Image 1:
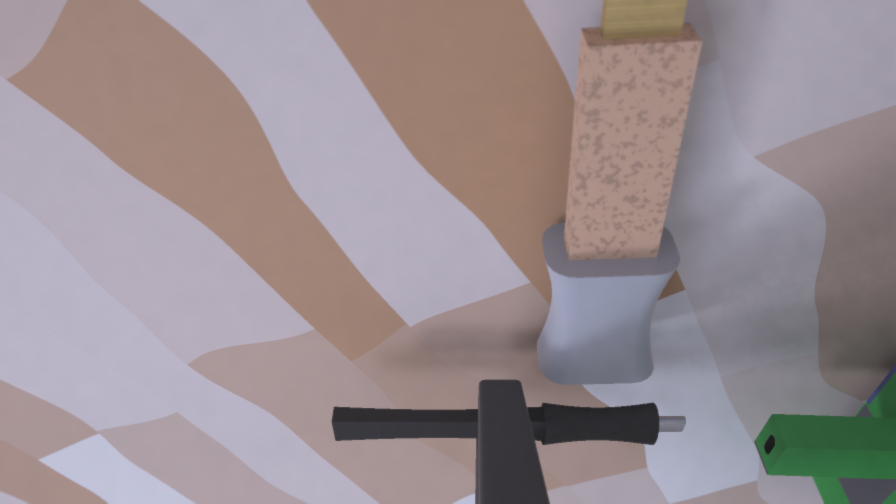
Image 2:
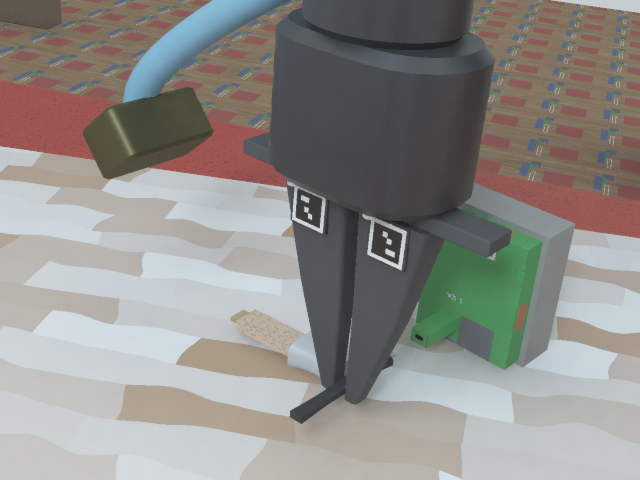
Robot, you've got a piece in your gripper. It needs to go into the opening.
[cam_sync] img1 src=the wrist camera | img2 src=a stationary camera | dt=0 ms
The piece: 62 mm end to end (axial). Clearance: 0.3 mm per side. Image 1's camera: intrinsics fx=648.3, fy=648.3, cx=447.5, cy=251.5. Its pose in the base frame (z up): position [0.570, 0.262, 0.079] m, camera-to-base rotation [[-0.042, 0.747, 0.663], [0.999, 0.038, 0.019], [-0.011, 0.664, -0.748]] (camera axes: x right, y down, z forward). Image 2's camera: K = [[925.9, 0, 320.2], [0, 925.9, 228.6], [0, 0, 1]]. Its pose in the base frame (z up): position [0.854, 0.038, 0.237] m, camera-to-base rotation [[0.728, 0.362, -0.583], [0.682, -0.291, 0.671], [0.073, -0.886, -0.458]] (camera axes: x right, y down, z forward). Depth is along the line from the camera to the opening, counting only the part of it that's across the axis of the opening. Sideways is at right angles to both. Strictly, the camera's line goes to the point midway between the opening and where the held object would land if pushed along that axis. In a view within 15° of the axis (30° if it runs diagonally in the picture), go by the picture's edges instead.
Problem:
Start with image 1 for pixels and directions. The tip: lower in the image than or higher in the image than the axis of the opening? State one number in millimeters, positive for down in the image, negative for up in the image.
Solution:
-3
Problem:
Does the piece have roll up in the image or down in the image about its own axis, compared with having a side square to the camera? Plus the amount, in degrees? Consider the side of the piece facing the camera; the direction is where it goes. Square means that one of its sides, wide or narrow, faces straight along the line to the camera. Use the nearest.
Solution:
33.6° up
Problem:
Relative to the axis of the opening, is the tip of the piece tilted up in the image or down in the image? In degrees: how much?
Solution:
1.8° up
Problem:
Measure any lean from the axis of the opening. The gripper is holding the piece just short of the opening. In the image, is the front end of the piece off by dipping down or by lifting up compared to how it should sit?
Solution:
up
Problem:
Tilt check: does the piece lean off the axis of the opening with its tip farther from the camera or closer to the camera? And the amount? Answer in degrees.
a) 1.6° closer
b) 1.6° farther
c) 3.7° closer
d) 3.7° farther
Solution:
a
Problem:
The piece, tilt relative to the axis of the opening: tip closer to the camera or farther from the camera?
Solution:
closer
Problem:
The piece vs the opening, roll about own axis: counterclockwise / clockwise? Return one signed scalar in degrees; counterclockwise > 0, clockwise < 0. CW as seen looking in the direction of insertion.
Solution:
0.0
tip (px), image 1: (683, 423)
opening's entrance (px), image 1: (769, 444)
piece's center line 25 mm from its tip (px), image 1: (541, 423)
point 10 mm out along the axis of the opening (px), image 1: (713, 442)
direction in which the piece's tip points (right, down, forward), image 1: [1.00, 0.00, 0.00]
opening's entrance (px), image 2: (419, 337)
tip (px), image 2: (393, 353)
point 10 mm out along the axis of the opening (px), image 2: (404, 346)
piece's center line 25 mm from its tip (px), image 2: (356, 377)
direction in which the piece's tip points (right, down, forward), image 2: [0.65, -0.30, 0.70]
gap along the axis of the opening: 15 mm
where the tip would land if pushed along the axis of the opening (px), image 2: (415, 340)
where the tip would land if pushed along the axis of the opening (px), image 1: (768, 426)
